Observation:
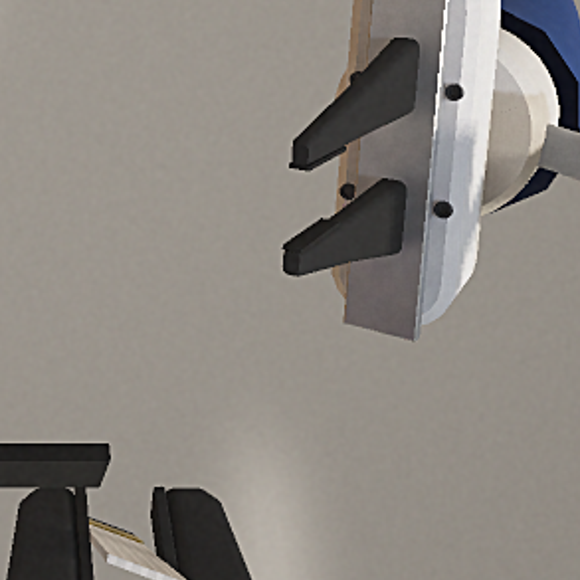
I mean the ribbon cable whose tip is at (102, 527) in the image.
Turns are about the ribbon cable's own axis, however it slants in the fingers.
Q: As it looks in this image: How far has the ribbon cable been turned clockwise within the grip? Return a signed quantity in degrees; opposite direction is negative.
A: 19
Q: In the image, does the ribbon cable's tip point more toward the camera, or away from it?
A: away
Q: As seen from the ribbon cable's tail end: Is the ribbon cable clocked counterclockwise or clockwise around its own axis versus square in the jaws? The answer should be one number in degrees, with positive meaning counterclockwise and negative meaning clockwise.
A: -19
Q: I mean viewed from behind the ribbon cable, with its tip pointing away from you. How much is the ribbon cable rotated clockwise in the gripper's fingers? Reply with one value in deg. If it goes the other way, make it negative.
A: 19
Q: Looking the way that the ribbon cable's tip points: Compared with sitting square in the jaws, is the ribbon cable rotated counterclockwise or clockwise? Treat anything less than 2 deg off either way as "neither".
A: clockwise
